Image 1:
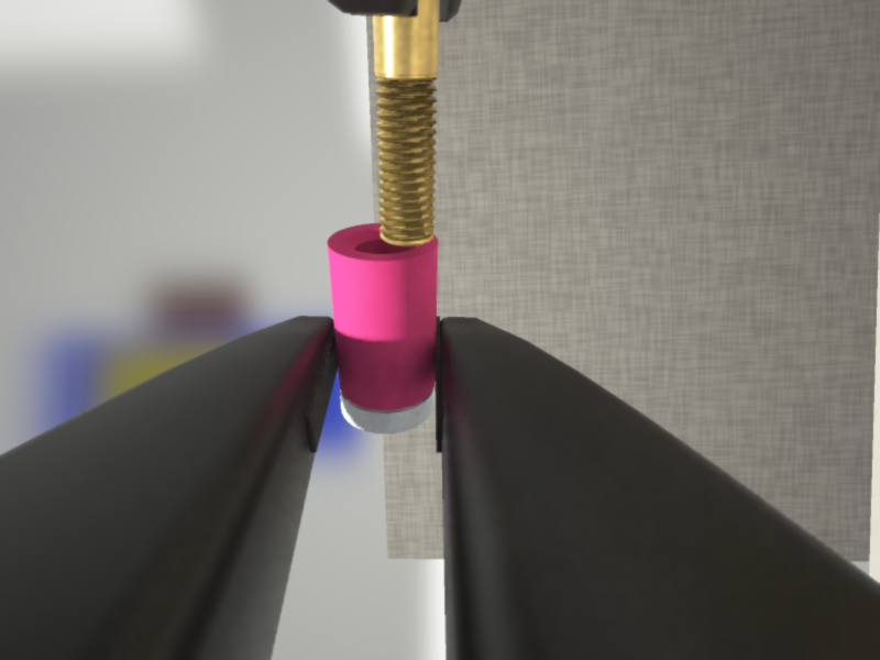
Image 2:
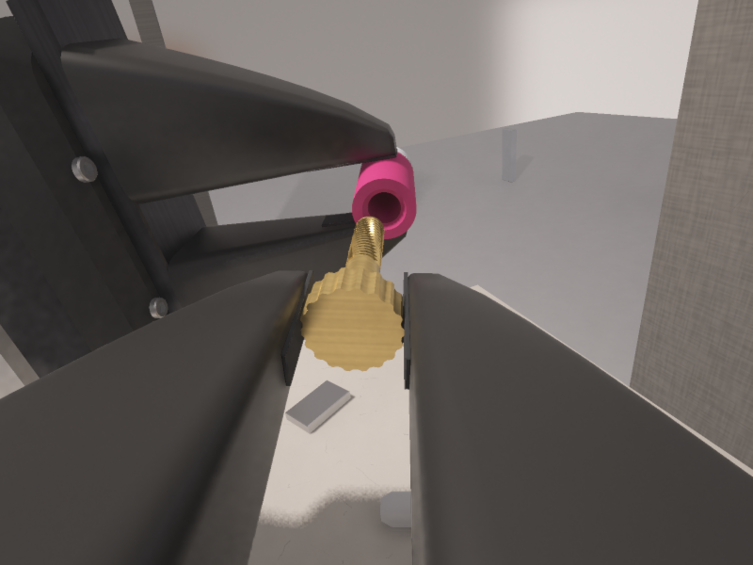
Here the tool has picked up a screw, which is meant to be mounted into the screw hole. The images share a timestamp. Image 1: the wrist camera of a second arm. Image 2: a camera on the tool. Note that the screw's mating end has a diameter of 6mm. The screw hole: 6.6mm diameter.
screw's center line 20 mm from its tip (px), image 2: [360, 284]
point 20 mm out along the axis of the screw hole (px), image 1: [377, 41]
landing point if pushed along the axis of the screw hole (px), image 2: [370, 226]
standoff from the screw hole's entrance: 1.7 mm
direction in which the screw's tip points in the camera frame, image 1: [-0.03, 0.86, 0.51]
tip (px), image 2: [369, 229]
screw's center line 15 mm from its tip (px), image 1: [406, 83]
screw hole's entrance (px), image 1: [383, 240]
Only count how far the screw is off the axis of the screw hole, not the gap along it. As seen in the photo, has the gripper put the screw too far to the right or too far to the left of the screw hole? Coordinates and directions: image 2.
It has put it too far to the left.
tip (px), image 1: [407, 236]
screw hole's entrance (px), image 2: [384, 210]
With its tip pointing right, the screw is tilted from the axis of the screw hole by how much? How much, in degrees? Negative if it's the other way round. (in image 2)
1.1
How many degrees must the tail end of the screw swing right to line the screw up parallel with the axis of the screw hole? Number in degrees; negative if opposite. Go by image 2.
1.1
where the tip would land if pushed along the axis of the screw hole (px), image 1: [407, 251]
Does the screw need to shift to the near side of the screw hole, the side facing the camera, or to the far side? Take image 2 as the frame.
near
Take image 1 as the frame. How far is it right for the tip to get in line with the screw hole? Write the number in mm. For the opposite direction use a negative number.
-2.7
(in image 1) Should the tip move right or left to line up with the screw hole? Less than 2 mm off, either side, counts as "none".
left
